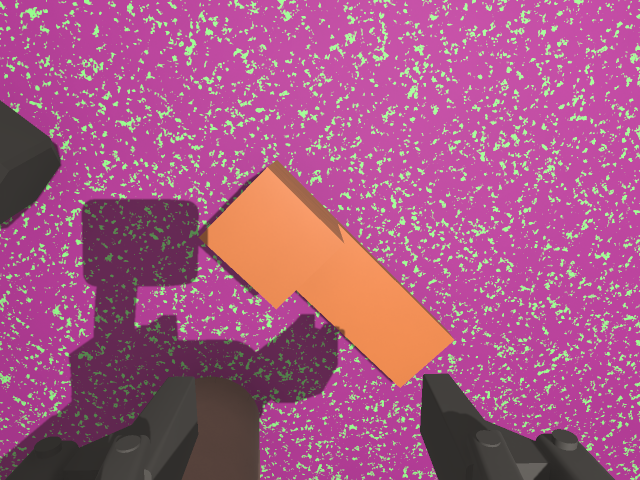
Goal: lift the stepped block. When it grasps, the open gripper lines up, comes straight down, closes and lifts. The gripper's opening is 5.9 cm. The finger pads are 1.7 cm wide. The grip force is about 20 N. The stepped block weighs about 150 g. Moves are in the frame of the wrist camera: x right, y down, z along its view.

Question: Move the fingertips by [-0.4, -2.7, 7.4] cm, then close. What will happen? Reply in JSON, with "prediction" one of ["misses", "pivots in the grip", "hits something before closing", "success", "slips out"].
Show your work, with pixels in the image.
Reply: Open fingertips: [233, 280] and [373, 279]
Their height above the table: 6.6 cm
Way in: clear.
Between the pads: nothing. They close 0.5 cm short of it.
Answer: {"prediction": "misses"}
